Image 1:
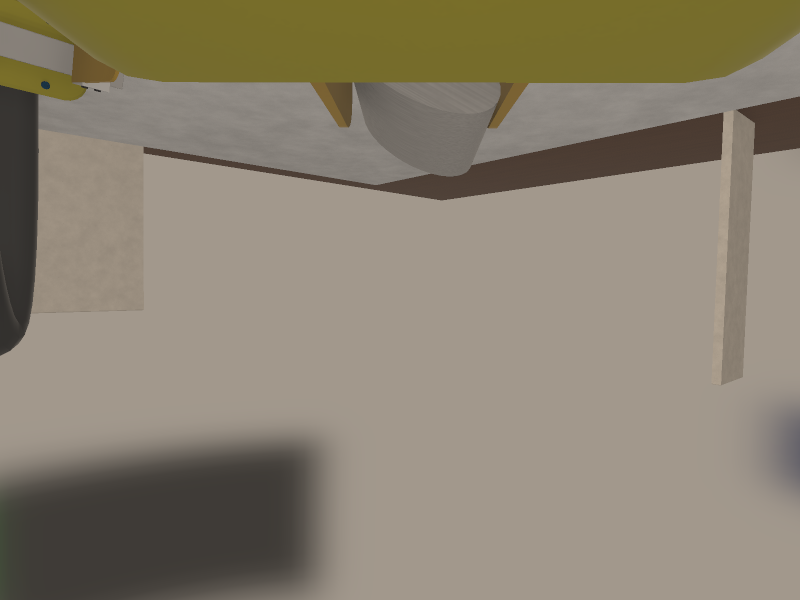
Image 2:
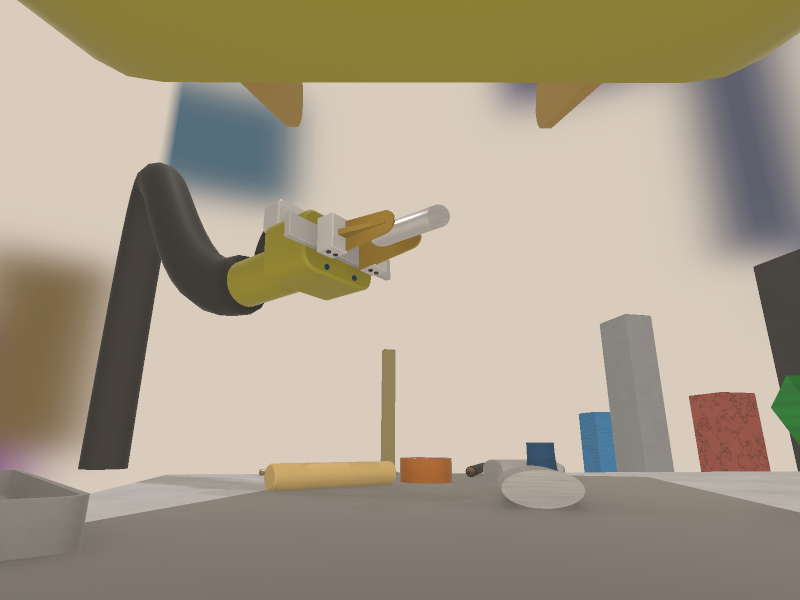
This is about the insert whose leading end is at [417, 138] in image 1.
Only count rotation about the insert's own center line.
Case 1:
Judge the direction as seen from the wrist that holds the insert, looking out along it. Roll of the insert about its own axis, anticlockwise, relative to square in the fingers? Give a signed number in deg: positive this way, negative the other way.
-29
